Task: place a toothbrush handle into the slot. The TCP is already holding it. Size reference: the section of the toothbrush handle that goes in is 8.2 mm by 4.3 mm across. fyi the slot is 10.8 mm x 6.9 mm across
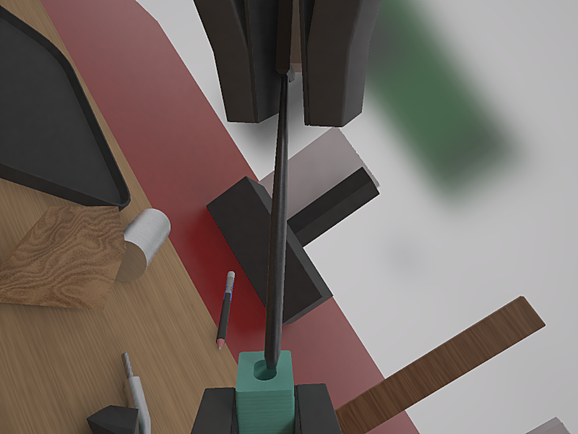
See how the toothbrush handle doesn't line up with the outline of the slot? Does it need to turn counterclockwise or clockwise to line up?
counterclockwise

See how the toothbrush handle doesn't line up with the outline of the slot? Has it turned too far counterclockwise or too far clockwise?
clockwise

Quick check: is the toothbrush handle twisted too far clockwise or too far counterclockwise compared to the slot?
clockwise

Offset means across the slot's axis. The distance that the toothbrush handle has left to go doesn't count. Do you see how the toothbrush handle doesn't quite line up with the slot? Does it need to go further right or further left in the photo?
It needs to go further left.

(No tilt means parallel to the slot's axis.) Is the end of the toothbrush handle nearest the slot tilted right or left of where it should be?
left

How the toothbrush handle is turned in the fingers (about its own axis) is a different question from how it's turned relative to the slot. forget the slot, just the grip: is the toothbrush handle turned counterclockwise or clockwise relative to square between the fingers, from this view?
counterclockwise

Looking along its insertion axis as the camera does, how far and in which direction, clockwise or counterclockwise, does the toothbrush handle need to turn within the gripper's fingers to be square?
It needs to turn 15° clockwise in the fingers.

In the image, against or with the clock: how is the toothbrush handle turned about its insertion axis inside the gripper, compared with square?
against the clock

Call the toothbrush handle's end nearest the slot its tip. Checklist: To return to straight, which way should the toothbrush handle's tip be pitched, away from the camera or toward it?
The tip should be pitched 13° away from the camera.

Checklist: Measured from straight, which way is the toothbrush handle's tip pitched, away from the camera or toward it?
The tip is pitched 13° toward the camera.

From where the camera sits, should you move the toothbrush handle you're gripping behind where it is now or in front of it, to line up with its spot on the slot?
Behind

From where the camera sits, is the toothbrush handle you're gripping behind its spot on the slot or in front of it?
In front
